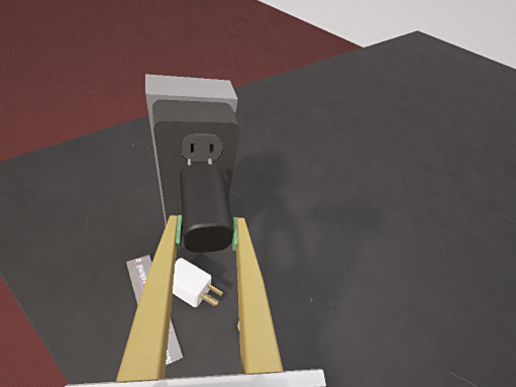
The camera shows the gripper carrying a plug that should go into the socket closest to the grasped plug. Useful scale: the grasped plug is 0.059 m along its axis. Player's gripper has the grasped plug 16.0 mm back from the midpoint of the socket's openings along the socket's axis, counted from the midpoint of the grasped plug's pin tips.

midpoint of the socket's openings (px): (202, 148)
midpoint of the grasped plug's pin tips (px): (199, 162)
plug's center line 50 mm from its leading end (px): (207, 226)
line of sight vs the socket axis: 37°
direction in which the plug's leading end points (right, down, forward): [-0.19, -0.81, 0.56]
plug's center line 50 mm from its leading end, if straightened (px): (212, 225)
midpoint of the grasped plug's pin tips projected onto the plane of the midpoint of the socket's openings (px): (196, 146)

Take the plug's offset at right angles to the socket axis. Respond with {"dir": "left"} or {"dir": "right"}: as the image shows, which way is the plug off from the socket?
{"dir": "left"}

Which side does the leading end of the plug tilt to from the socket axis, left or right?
right

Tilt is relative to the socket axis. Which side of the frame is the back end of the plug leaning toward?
Left

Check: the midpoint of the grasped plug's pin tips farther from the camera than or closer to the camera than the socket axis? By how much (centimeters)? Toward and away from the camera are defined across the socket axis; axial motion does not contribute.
closer, 0.23 cm

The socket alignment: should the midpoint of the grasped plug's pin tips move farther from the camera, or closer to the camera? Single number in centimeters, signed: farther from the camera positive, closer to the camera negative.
0.23
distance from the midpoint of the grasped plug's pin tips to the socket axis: 0.44 cm
